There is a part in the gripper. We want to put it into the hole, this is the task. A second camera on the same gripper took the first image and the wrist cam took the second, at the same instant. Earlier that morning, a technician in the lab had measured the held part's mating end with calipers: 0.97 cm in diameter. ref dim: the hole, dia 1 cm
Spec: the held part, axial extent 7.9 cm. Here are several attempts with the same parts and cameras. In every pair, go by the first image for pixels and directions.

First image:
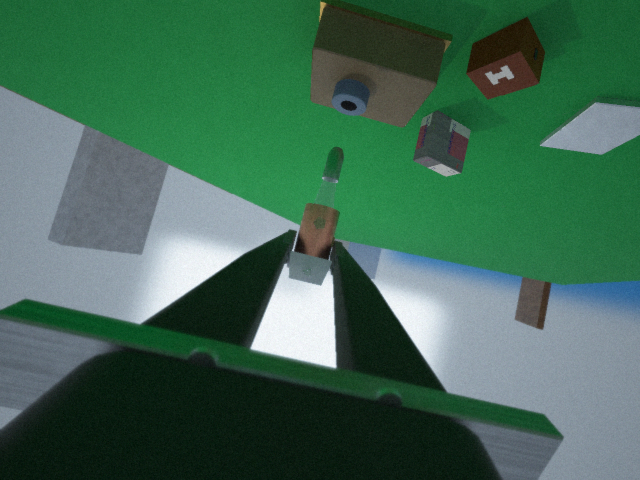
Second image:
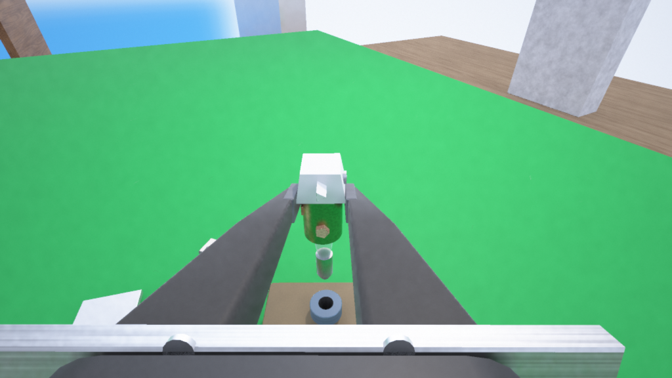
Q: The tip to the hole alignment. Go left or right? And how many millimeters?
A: 0.0 mm
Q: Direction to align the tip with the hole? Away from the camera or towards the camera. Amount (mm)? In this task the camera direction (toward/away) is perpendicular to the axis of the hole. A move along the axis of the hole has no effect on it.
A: 0.0 mm
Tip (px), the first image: (337, 149)

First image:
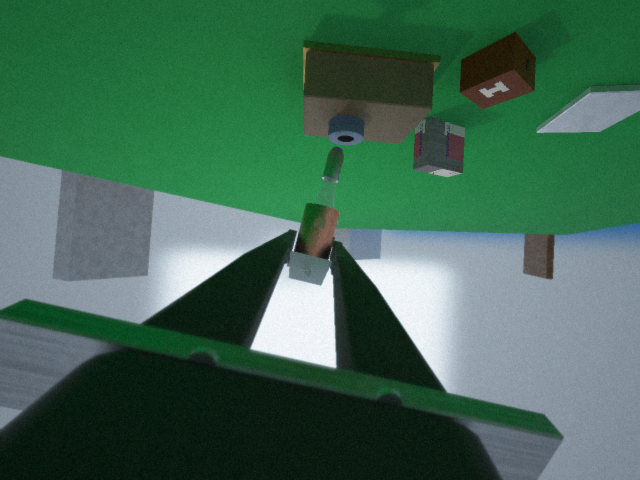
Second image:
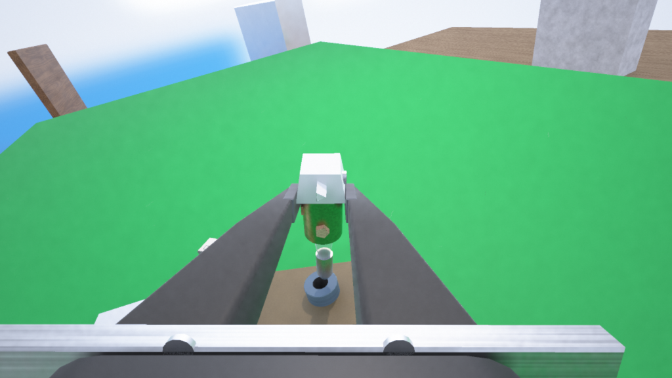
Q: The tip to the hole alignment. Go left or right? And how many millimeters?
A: Right, 4.2 mm
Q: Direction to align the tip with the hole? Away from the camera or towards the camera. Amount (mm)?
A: Away, 1.5 mm
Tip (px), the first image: (337, 149)

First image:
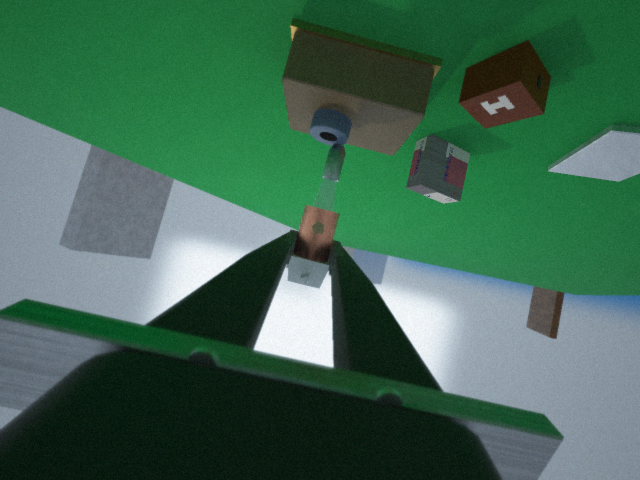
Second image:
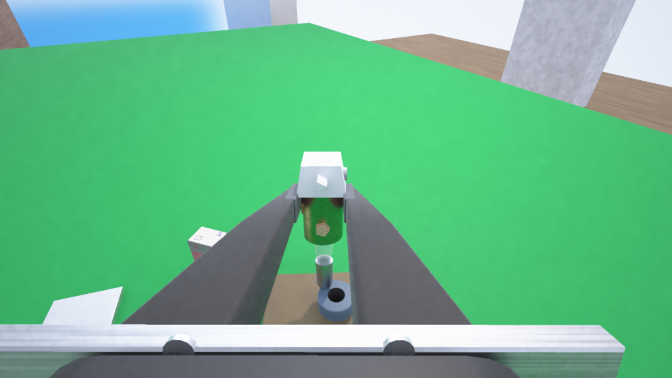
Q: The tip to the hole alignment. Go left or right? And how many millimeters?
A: Left, 6.8 mm
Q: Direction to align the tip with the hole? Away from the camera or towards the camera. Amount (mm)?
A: Towards, 5.6 mm
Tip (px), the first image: (339, 145)

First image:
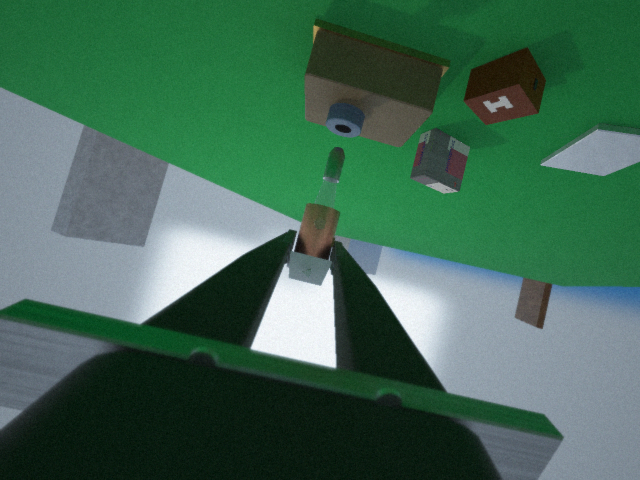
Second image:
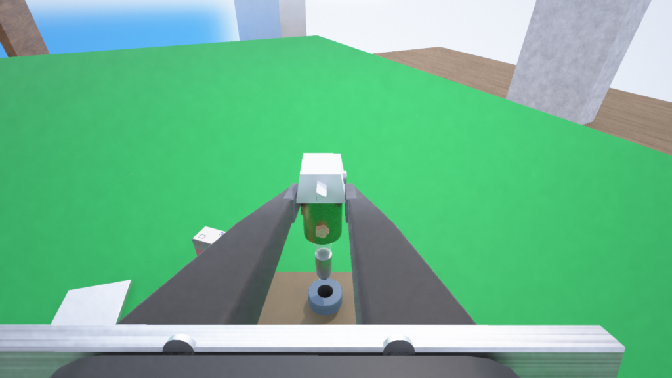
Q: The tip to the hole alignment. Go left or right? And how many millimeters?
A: Left, 0.7 mm
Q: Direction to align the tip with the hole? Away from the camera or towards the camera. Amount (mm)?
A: Towards, 2.1 mm
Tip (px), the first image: (338, 149)

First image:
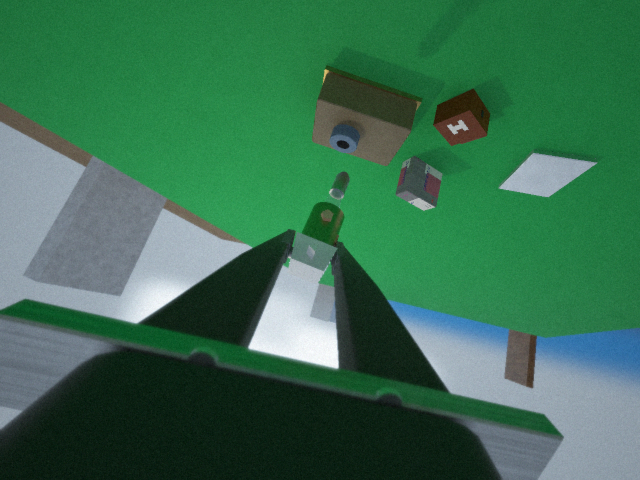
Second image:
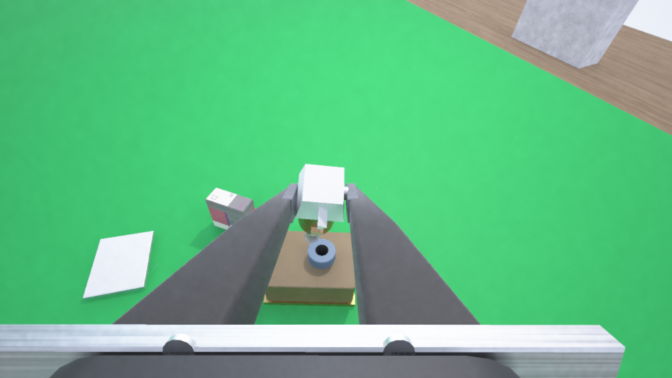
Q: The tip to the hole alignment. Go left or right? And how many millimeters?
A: Left, 7.3 mm
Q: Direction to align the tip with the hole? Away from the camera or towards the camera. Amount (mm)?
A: Away, 9.2 mm
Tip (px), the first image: (344, 174)
